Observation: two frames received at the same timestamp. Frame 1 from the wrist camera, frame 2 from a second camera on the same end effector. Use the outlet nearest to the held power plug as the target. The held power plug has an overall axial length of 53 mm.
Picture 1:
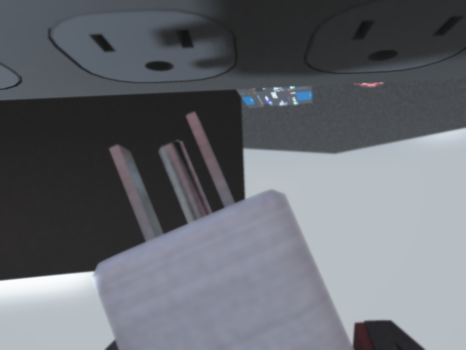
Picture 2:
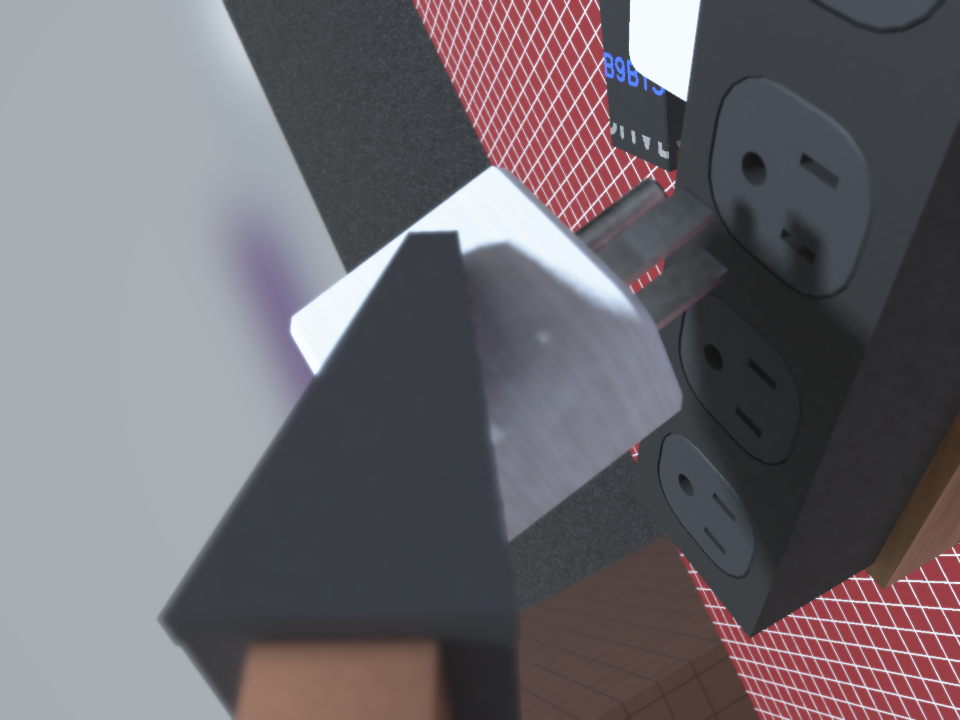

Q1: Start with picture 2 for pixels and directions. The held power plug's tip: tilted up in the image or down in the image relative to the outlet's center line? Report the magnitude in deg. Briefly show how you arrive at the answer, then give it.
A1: Tip at [685, 211]
30 mm back along its center line: [511, 343]
If it were straight, that would be at [493, 288]
The difference has a component of 58.6 px down in the image
At about 7.6 px/mm, that's 58.6 / 7.6 = 7.7 mm
Its tail end leans asin(7.7 / 30) = 15° that way, so its tip points up in the image
Final answer: 15° up
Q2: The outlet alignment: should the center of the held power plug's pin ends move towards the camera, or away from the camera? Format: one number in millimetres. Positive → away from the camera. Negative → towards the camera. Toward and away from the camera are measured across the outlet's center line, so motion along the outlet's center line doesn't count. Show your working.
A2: Picture 2: tip at [685, 211], outlet at [781, 190]
Picture 1: tip at [162, 138], outlet at [151, 53]
Let g be the gap along the axis, d the offset away from picture 2's camera, and s the offset downward in picture 2
s ≈ -2.4 mm
In picture 2 it looks 12.6 mm out along the axis: 0.79 g + 0.62 d + 0.01 s = 12.6
In picture 1 it looks 1.6 mm across the axis (right is positive): 0.86 d + 0.5 s = 1.6
Solving: g = 13.4 mm, d = 3.3 mm
Final answer: -3.3
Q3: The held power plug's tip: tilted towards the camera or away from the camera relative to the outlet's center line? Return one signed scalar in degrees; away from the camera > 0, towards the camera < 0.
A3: -15
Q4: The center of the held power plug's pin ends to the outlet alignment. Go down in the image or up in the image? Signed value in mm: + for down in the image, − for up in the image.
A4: 2.4
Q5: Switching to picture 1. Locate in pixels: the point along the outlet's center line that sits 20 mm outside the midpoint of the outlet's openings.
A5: [154, 174]
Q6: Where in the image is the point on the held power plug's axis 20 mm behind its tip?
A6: [207, 246]
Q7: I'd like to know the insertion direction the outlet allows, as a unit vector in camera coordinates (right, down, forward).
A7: [-0.04, -0.99, 0.10]
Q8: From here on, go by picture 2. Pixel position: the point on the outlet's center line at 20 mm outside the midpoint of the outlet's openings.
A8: [664, 239]
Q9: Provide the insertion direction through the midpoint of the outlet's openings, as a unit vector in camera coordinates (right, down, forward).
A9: [0.88, -0.38, 0.30]
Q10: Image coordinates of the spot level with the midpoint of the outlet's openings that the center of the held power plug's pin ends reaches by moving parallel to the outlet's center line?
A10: [761, 179]
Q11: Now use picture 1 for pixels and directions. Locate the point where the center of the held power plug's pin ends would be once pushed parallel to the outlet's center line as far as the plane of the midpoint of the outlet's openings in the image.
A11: [161, 62]
